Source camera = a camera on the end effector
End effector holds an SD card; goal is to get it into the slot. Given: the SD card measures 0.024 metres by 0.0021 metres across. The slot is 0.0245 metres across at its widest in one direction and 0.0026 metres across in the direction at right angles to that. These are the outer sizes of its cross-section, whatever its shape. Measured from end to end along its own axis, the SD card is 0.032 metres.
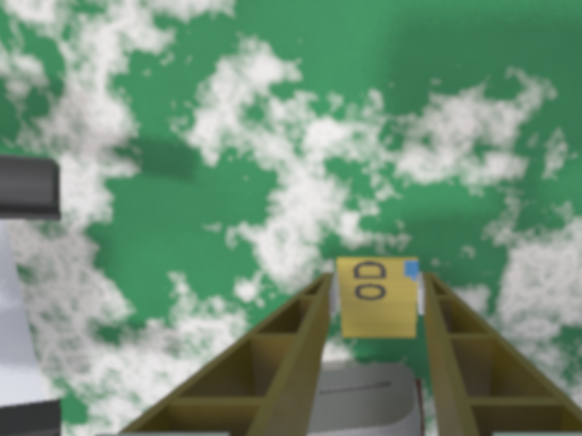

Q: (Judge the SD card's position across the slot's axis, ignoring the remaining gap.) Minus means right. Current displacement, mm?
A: -11 mm
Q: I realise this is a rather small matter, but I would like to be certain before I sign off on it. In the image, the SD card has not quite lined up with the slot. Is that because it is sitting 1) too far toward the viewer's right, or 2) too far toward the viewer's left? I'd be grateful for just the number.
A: 1
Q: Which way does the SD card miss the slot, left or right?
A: right
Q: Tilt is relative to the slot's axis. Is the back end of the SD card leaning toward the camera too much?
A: Yes
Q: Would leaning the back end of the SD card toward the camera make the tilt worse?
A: Yes
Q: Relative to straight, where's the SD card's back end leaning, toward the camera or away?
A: It's leaning toward the camera.
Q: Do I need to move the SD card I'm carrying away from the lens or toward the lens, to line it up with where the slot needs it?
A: I need to move it toward the lens.
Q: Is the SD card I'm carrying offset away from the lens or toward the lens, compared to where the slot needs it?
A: It's offset away from the lens.
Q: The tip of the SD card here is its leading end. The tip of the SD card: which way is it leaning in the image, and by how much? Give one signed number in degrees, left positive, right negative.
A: 6°
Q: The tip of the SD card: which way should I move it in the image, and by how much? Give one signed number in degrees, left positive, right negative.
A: -6°
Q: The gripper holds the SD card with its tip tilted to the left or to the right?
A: The tip is tilted to the left.
